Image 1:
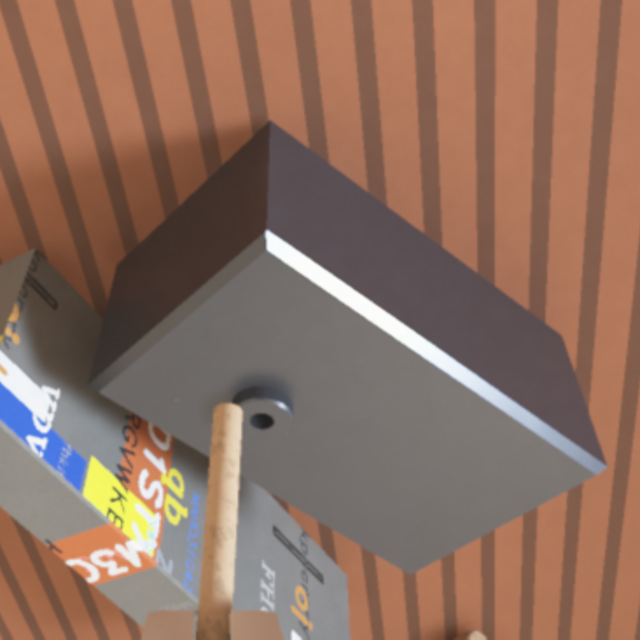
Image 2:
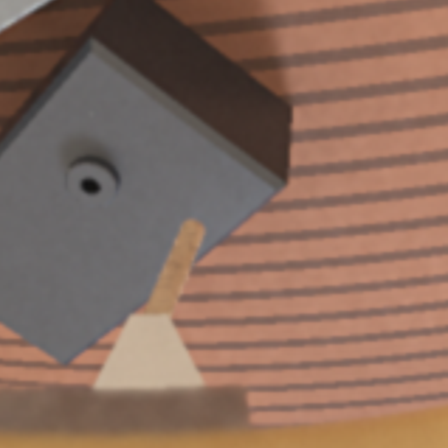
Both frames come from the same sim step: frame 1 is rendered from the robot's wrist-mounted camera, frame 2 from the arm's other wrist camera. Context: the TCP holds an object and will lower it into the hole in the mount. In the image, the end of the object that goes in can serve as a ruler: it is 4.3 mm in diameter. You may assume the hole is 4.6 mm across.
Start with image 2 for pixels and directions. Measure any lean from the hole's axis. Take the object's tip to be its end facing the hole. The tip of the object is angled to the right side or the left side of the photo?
It is angled to the right side.
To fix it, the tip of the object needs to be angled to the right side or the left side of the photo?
It needs to be angled to the left side.
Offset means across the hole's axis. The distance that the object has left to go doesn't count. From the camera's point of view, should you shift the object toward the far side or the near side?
The far side
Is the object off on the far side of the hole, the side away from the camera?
No
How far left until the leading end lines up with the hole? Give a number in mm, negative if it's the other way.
22.0
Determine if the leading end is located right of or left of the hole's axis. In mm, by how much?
Right, 22.0 mm
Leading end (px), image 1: (228, 411)
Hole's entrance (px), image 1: (261, 421)
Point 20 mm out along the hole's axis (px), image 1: (258, 522)
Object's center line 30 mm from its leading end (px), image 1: (214, 622)
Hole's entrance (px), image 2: (90, 186)
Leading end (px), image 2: (193, 229)
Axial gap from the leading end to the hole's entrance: 18.2 mm
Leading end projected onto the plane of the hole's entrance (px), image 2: (206, 174)
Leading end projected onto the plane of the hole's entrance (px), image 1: (234, 323)
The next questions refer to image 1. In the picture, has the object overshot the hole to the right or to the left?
It has overshot to the left.
